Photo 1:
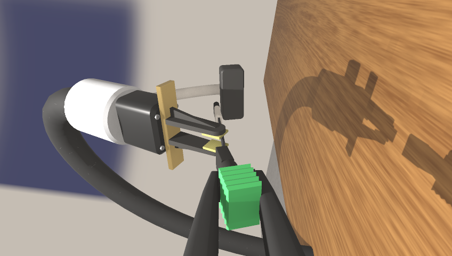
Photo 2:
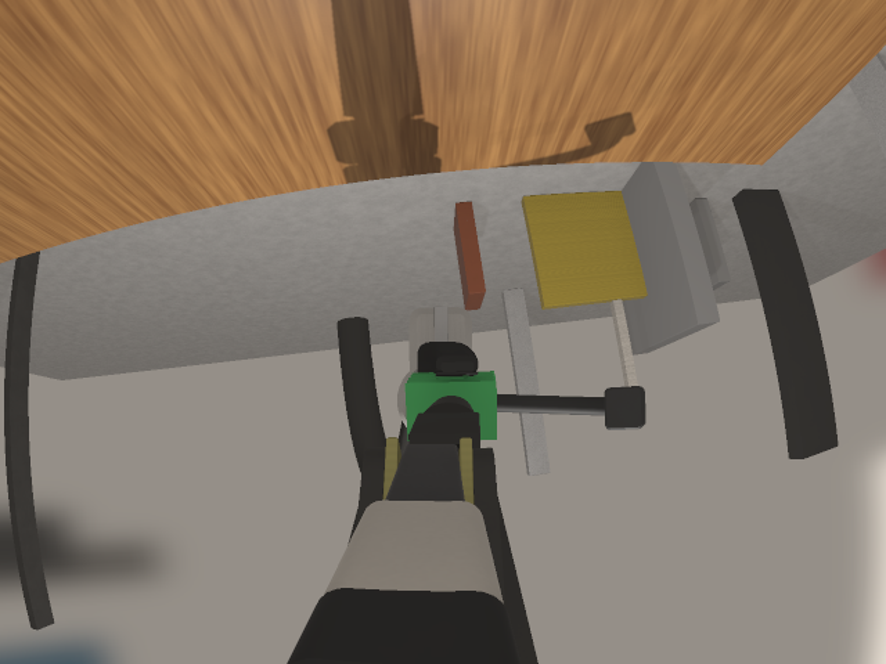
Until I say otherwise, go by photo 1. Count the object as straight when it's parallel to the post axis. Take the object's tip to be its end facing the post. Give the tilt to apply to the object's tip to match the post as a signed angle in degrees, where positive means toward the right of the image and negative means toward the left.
+8°
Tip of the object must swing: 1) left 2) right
2
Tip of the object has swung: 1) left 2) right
1
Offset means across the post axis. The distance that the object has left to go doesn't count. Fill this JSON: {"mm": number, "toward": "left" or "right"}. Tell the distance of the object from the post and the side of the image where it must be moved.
{"mm": 3.4, "toward": "right"}
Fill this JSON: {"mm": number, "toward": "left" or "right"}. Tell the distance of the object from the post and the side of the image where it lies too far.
{"mm": 3.4, "toward": "left"}
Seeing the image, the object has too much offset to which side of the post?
The left
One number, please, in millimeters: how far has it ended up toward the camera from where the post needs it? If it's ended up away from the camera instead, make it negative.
+3.6 mm
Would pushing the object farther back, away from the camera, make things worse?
No
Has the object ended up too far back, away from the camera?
No
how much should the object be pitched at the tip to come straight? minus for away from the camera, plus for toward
+3°
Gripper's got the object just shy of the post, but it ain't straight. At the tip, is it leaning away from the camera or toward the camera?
Away
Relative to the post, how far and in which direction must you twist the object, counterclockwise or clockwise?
Twist it 2° counterclockwise.
